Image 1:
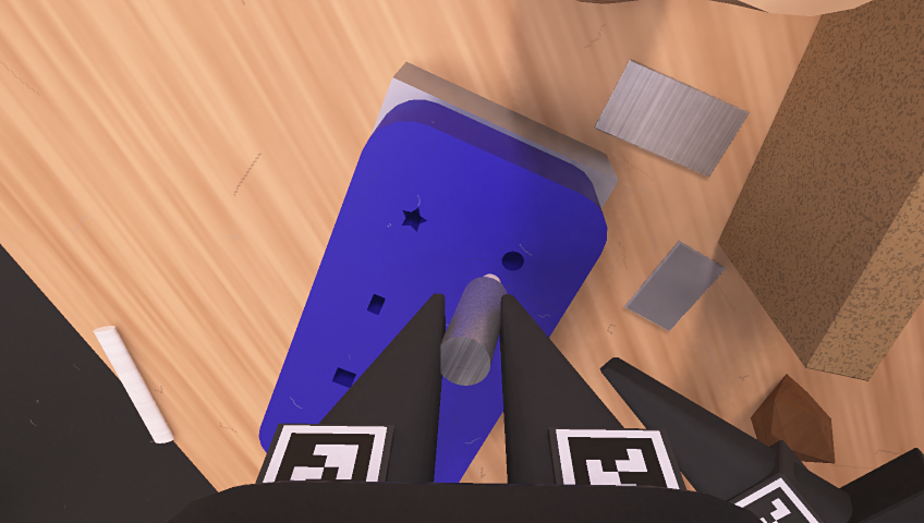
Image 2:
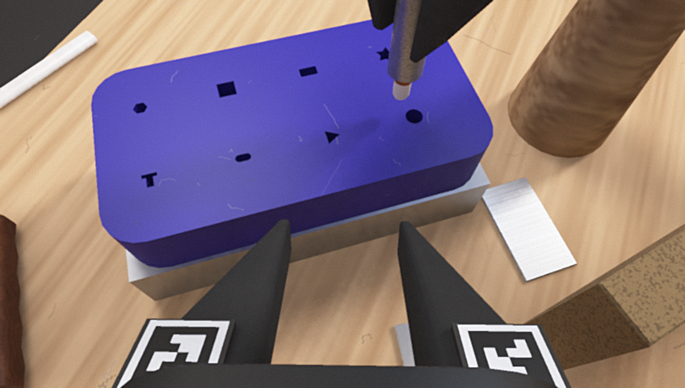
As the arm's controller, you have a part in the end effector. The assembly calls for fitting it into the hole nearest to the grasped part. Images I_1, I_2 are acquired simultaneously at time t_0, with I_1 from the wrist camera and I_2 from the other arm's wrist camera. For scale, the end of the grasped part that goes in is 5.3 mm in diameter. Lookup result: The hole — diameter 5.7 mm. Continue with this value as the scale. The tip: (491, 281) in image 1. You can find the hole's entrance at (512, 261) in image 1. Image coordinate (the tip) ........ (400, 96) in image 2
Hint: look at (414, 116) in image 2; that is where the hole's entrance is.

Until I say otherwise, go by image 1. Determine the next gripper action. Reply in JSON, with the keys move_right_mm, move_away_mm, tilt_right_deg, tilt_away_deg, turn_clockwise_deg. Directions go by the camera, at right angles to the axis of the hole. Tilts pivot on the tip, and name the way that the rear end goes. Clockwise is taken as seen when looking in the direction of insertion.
{"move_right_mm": 5.4, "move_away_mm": -2.3, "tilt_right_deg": 6, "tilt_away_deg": 7, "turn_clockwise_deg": 0}
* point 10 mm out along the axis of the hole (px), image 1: (513, 280)
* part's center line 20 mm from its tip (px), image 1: (478, 316)
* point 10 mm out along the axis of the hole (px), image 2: (419, 96)
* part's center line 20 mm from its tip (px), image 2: (410, 41)
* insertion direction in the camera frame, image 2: [-0.02, 0.46, 0.89]
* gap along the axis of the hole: 6.9 mm
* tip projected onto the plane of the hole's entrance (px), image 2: (397, 109)
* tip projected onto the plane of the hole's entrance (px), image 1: (491, 268)
